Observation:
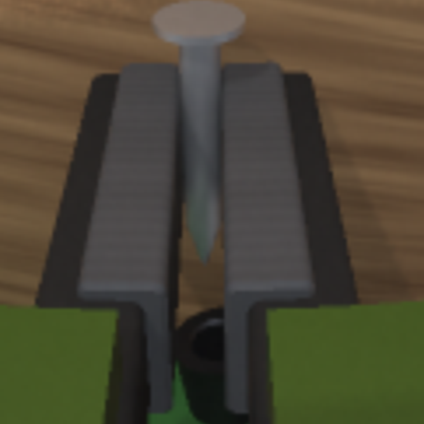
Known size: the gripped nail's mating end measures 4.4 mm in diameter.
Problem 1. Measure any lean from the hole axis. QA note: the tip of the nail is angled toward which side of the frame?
Left
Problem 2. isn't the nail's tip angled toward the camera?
yes
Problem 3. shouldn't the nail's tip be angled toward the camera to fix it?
no
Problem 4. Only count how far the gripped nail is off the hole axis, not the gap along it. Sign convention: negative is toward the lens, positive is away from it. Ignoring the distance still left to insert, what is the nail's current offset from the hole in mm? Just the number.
2.9
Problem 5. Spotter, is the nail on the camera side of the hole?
No
